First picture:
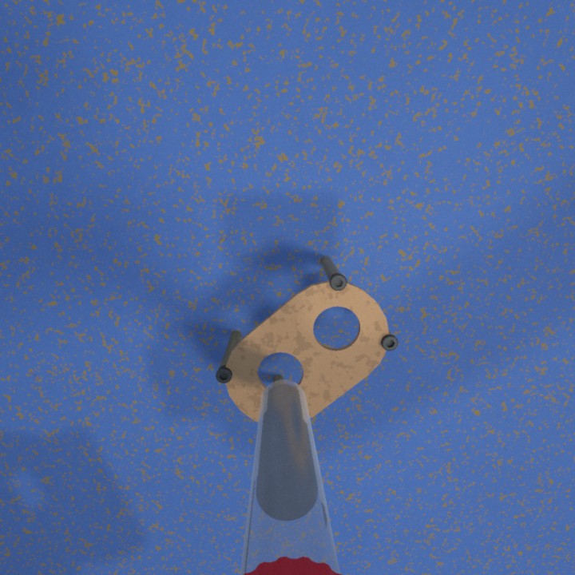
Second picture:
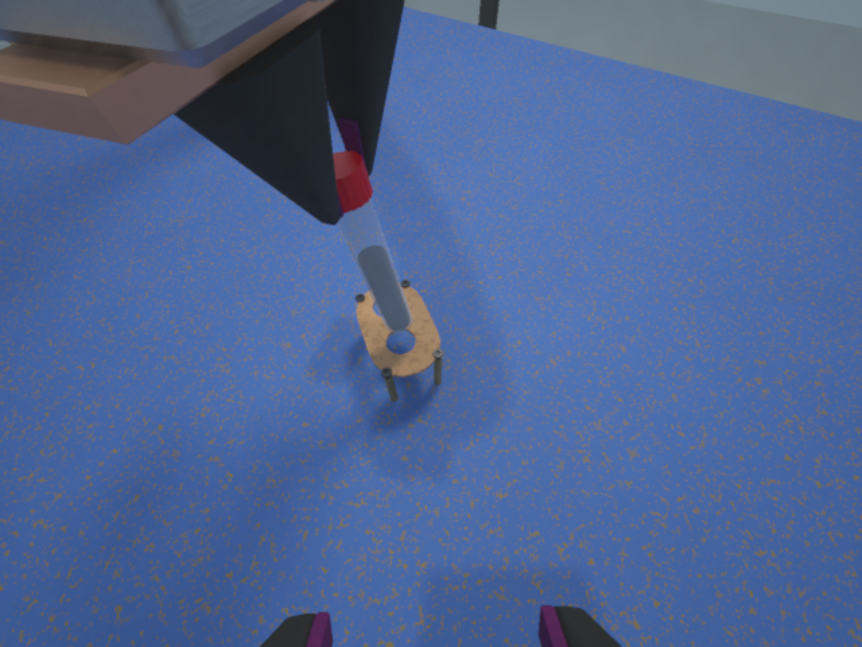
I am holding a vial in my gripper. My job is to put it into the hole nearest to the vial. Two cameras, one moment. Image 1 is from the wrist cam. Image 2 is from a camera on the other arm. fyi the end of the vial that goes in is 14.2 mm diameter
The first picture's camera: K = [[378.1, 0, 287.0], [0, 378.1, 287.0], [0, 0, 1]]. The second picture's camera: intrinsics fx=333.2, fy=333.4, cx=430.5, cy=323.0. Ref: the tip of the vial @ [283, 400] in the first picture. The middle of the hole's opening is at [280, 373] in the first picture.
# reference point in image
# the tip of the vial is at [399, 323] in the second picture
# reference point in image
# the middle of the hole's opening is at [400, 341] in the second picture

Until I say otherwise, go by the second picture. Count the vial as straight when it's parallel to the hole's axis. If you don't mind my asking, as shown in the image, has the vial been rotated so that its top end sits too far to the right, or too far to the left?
Its top end sits 8° too far to the left.
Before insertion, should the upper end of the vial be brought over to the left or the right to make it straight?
right
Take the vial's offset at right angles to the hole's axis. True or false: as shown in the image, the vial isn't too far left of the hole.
True
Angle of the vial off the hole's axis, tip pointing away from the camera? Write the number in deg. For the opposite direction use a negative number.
-5
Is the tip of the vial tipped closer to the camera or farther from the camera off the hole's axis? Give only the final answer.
Closer
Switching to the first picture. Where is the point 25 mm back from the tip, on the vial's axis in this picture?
[284, 438]
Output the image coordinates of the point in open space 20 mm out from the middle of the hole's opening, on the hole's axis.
[280, 404]
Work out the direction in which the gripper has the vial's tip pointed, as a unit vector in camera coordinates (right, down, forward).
[-0.02, -0.09, 1.00]
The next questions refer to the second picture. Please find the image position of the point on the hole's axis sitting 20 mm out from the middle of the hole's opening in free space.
[397, 321]
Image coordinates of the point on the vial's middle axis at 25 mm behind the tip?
[386, 290]
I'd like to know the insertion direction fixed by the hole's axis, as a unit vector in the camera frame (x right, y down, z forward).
[0.01, 0.54, 0.84]
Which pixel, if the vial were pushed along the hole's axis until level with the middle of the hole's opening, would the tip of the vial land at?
[402, 339]
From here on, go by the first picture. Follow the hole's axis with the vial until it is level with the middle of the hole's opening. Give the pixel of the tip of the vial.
[283, 374]
